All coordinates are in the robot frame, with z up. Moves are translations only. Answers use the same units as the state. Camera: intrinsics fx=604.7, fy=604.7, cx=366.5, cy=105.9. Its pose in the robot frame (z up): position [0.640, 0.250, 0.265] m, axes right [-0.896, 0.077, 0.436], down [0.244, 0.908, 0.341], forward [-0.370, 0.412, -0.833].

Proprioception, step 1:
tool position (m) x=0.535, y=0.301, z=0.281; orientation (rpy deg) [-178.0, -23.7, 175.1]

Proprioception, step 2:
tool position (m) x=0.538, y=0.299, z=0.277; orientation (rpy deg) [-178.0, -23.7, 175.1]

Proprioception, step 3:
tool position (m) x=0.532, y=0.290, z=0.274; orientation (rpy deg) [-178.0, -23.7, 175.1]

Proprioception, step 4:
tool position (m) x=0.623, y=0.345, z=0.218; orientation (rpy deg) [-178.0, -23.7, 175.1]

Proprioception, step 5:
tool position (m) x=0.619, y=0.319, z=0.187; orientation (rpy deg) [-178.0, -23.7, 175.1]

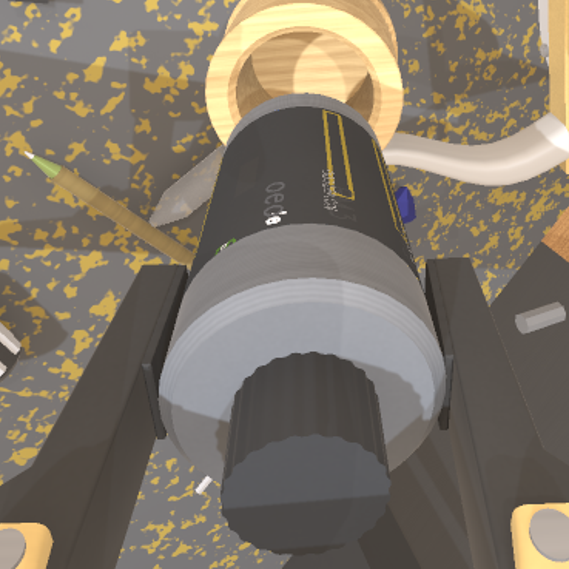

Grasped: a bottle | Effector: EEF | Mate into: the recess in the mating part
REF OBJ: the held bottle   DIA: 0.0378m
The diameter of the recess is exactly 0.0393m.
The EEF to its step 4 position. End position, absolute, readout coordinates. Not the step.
x=0.623, y=0.345, z=0.218

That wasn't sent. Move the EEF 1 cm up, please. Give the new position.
x=0.619, y=0.319, z=0.197

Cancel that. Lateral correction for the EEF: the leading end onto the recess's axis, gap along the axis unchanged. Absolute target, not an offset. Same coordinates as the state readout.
x=0.620, y=0.315, z=0.187
